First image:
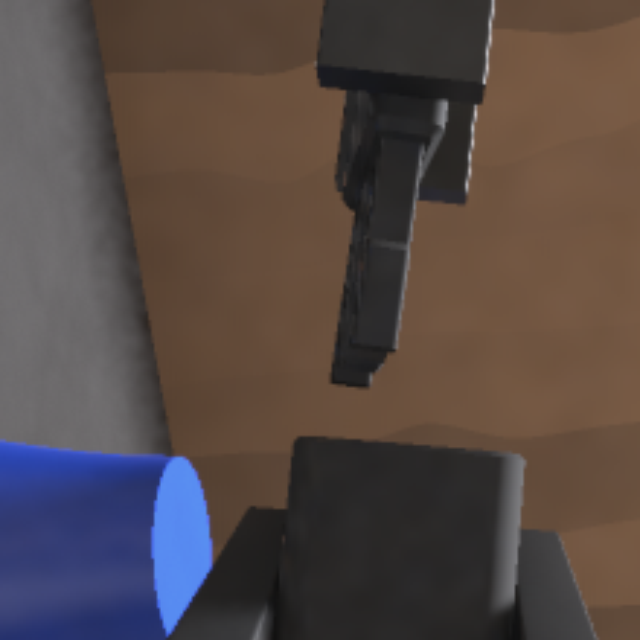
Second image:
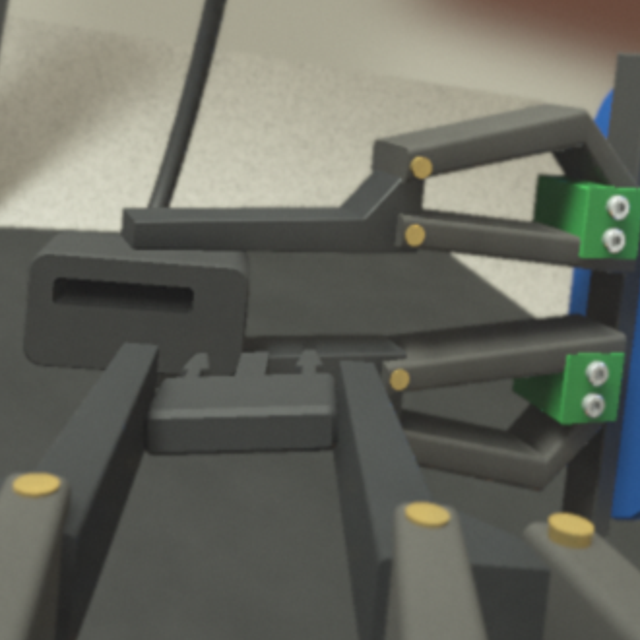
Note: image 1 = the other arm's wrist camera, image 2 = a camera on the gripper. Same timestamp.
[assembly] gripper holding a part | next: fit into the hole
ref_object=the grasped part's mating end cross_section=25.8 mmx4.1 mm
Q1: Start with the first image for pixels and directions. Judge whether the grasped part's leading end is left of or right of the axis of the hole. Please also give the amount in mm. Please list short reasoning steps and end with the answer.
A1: Leading end at (360, 367), hole at (443, 457)
Gap along the axis ≈ 6.6 mm
Pushed straight in, it lands at (353, 437)
Its miss has a component of 91.1 px left
Scale that way ≈ 9.71 px/mm
Offset = 91.1 / 9.71 = 9.4 mm
Answer: left, 9.4 mm

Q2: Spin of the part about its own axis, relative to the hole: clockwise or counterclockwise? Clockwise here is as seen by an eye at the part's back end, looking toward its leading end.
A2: counterclockwise

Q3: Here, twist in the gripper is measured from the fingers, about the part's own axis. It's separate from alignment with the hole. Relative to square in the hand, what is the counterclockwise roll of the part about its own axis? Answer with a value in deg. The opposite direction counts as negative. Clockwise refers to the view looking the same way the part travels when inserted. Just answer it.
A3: 7

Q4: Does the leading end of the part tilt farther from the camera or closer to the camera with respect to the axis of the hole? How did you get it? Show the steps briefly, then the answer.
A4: Leading end at (360, 367)
20 mm back along its center line: (388, 169)
If it were straight, that would be at (380, 164)
The difference has a component of 3.9 px farther from the camera
At about 2.41 px/mm, that's 3.9 / 2.41 = 1.6 mm
Its back end leans asin(1.6 / 20) = 5° that way, so its leading end points closer to the camera
Answer: closer

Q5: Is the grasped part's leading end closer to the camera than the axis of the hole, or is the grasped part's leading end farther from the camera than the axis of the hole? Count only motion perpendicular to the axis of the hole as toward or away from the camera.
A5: closer

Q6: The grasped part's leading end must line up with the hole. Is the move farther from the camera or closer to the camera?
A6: farther
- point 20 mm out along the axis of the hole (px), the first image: (458, 282)
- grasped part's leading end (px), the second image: (255, 362)
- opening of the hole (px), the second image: (123, 296)
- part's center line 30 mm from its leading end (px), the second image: (243, 415)
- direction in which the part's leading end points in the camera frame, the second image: [0.01, -0.05, 1.00]
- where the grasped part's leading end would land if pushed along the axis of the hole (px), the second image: (255, 351)

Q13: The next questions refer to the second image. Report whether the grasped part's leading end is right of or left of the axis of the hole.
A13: right

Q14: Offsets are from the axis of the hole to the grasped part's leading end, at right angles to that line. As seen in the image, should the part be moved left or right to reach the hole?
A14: Left
